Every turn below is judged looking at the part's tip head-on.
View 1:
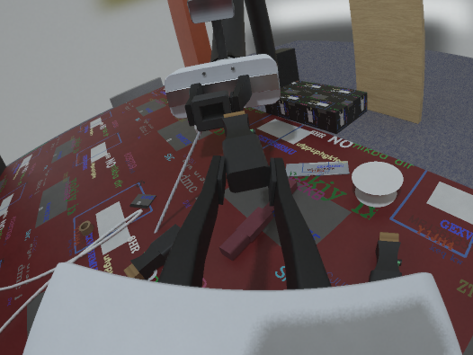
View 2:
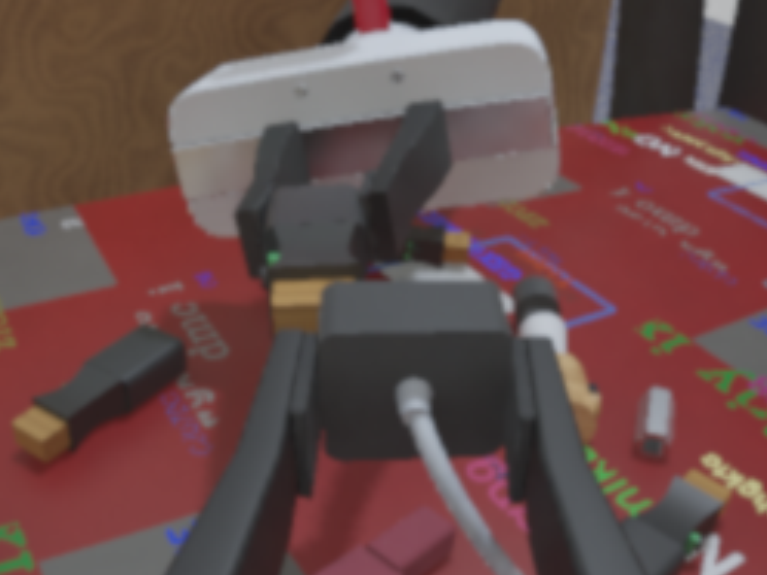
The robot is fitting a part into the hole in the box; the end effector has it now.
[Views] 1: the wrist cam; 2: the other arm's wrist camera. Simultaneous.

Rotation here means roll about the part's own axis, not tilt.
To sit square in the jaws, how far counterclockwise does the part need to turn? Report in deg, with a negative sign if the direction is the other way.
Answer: 9
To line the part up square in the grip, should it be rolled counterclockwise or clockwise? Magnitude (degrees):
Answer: 9° counterclockwise
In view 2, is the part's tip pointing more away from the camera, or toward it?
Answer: toward
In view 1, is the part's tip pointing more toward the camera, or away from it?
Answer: away
